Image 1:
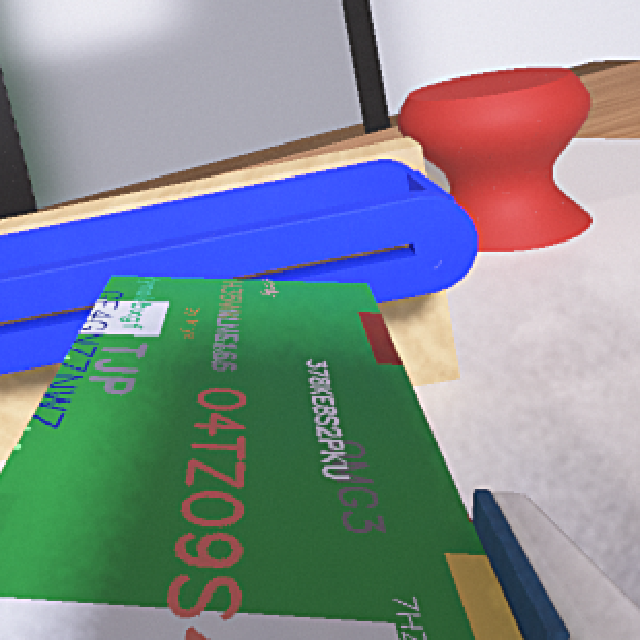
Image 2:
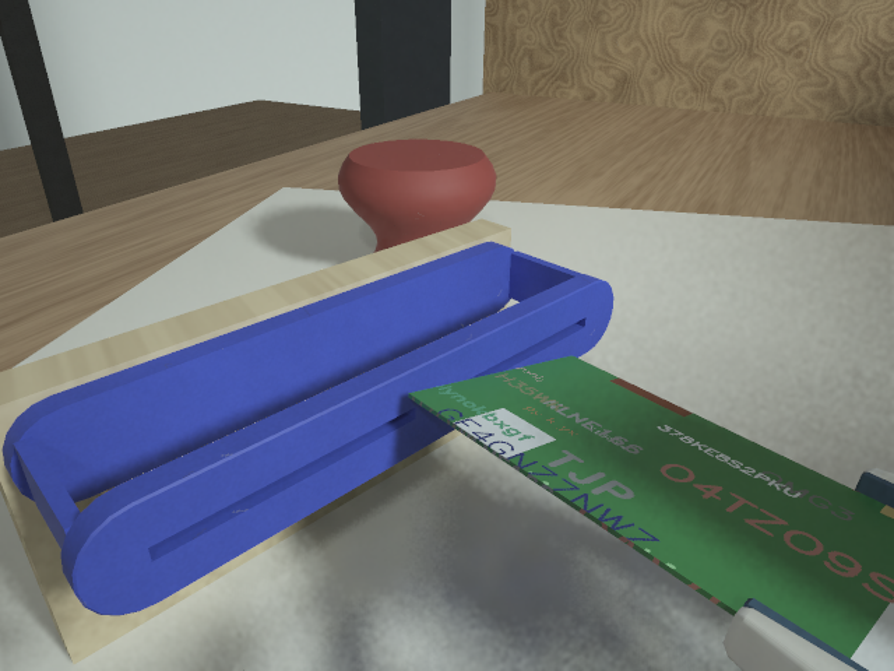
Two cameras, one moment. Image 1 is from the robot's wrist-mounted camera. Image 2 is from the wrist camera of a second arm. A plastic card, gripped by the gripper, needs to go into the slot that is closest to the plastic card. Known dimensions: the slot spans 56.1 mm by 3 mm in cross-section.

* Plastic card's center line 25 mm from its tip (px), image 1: [234, 335]
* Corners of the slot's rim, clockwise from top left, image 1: [157, 291], [413, 242], [415, 255], [160, 304]
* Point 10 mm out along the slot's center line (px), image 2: [549, 375]
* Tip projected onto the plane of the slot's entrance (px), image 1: [237, 274]
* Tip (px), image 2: [499, 373]
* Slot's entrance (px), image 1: [285, 273]
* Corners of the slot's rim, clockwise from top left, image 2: [430, 399], [585, 317], [584, 327], [430, 410]
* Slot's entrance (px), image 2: [516, 359]

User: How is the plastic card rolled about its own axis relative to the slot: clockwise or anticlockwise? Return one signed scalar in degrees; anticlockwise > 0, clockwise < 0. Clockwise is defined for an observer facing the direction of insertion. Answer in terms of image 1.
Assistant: -12

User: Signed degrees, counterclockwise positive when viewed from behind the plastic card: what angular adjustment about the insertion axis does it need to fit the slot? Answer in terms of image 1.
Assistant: +12

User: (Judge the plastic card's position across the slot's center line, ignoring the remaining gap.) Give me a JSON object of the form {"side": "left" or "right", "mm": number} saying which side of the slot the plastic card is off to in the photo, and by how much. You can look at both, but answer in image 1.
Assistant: {"side": "left", "mm": 10.2}

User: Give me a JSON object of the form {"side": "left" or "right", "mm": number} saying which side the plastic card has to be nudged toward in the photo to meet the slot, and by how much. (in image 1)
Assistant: {"side": "right", "mm": 10.2}
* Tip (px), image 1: [238, 280]
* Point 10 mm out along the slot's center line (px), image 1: [289, 292]
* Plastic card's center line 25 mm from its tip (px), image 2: [587, 422]
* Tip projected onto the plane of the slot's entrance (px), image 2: [488, 367]

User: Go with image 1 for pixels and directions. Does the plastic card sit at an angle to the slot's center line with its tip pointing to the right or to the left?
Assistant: Right
